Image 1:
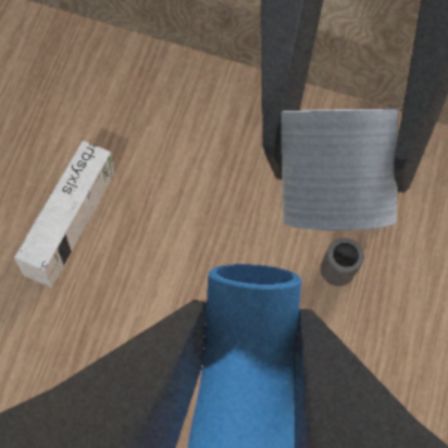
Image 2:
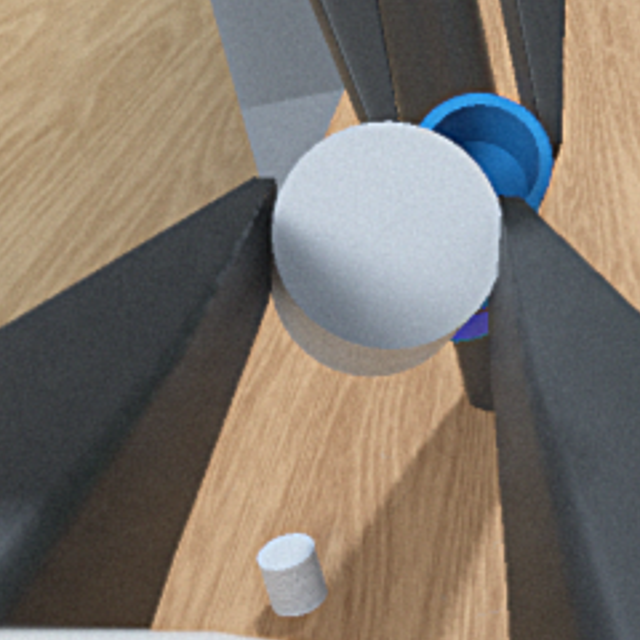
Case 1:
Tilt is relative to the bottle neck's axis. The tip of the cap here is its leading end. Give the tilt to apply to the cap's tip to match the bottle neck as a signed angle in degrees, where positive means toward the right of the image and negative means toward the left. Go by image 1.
-5°

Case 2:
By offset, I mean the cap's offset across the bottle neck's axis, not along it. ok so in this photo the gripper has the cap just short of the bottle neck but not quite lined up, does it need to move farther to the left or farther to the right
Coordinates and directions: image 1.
farther to the left

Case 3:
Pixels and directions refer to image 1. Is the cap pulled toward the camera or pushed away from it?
pushed

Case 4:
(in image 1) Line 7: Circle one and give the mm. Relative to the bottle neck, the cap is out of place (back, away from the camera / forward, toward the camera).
Back, away from the camera, 15.6 mm

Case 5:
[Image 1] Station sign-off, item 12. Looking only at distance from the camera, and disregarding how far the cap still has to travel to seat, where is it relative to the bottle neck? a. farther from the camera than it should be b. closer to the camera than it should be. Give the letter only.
a
